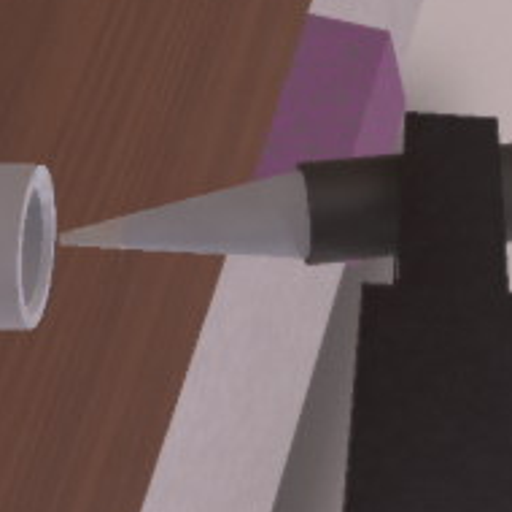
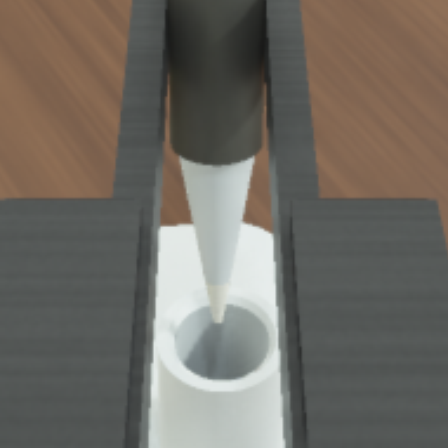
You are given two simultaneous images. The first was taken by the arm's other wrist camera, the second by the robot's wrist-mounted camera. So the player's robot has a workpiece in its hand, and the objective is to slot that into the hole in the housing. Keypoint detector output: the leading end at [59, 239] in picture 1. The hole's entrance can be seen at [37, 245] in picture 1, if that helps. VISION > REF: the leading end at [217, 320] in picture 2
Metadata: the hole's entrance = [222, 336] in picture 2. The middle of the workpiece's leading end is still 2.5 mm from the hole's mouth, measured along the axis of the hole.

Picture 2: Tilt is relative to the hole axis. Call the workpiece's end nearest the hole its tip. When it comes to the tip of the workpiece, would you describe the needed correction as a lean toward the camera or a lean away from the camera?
Away
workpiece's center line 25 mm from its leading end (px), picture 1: [274, 216]
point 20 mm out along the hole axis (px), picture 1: [211, 248]
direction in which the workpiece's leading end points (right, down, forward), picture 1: [-0.96, 0.07, -0.26]
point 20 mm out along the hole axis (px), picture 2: [222, 230]
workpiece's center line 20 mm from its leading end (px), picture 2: [217, 196]
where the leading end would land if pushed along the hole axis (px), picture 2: [217, 333]
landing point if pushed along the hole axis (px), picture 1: [38, 238]
